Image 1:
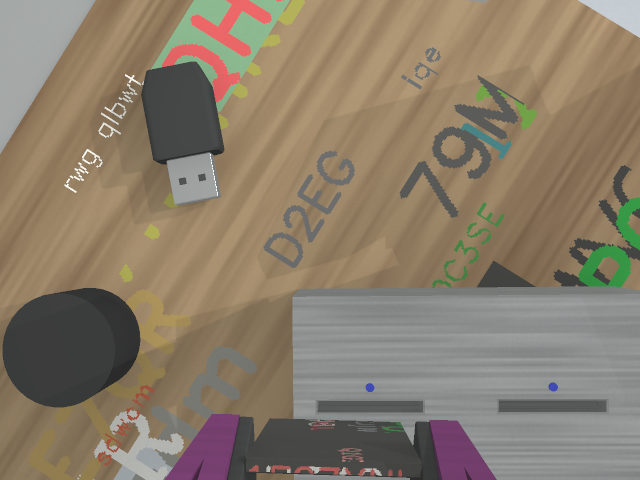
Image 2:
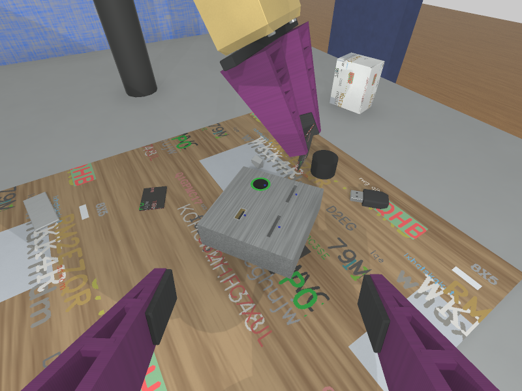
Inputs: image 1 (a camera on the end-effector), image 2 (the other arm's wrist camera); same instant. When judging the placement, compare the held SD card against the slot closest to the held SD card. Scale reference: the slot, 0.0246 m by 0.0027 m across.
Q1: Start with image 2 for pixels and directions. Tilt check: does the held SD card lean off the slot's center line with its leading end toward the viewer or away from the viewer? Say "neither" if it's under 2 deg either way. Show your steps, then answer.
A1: If it were straight, the held SD card would be seen about 53° from end-on
It's seen about 52° from end-on
Its rear end leans 53 - 52 = 1° toward the viewer, so its leading end points away from the viewer
Answer: neither
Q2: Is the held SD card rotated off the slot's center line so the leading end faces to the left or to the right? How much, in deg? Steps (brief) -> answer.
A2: Leading end at [302, 162]
30 mm back along its center line: [309, 133]
If it were straight, that would be at [305, 132]
The difference has a component of 3.7 px to the right
At about 1.3 px/mm, that's 3.7 / 1.3 = 2.8 mm
Its rear end leans asin(2.8 / 30) = 5° that way, so its leading end points to the left
Answer: left, 5 deg
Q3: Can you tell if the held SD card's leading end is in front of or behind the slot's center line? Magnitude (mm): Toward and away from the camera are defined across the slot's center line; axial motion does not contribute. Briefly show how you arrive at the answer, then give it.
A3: Image 2: leading end at [302, 162], slot at [291, 193]
Image 1: leading end at [334, 425], slot at [370, 407]
Let g be the gap along the axis, d the offset away from image 2's camera, and s the offset to the right in image 2
s ≈ 6.3 mm
In image 2 it looks 27.0 mm out along the axis: 0.73 g + 0.69 d - 0.01 s = 27.0
In image 1 it looks -7.0 mm across the axis (right is positive): -1.0 d - 0.09 s = -7.0
Solving: g = 31.0 mm, d = 6.4 mm
Answer: behind, 6.4 mm
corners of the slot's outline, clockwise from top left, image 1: [317, 401], [423, 401], [423, 412], [317, 412]
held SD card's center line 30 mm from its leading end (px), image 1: [333, 464]
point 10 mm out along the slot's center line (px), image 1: [372, 418]
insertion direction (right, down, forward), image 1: [0.03, 0.01, 1.00]
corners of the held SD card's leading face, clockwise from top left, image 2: [305, 154], [307, 155], [298, 171], [295, 170]
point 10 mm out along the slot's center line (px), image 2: [292, 185]
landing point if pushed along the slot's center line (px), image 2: [298, 189]
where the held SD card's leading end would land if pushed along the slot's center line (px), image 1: [335, 388]
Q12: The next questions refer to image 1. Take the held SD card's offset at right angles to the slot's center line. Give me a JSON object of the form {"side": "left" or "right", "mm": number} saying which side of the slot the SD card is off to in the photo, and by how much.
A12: {"side": "left", "mm": 8.0}
